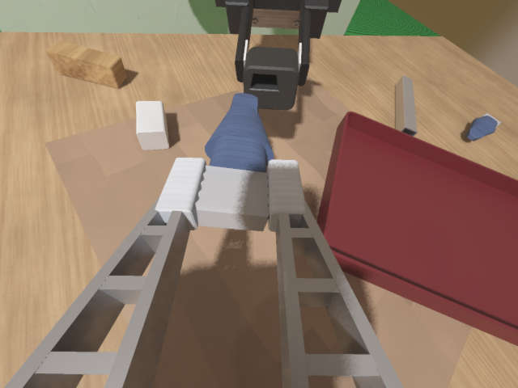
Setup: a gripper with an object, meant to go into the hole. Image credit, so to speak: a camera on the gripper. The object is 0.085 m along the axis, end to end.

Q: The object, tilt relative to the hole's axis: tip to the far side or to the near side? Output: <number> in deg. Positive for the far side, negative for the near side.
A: +6
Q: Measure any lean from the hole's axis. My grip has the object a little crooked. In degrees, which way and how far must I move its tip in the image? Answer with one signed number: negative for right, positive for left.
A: -3°
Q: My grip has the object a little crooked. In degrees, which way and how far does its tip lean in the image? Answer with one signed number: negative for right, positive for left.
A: 3°
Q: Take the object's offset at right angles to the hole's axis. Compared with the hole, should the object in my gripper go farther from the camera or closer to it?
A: It should go closer to the camera.
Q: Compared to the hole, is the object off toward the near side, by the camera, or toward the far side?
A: Toward the far side, 5.5 mm.
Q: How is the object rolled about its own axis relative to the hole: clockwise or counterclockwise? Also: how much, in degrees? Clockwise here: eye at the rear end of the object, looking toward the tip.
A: clockwise, 8°
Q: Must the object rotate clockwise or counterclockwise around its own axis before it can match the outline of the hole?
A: counterclockwise
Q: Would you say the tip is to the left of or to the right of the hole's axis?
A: left
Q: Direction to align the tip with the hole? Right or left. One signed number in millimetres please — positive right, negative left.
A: +9.2
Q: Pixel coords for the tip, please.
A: (246, 96)
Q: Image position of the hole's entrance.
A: (264, 82)
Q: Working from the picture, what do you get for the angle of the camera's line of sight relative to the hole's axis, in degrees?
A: 27°
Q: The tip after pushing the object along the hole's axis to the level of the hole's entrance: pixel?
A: (247, 88)
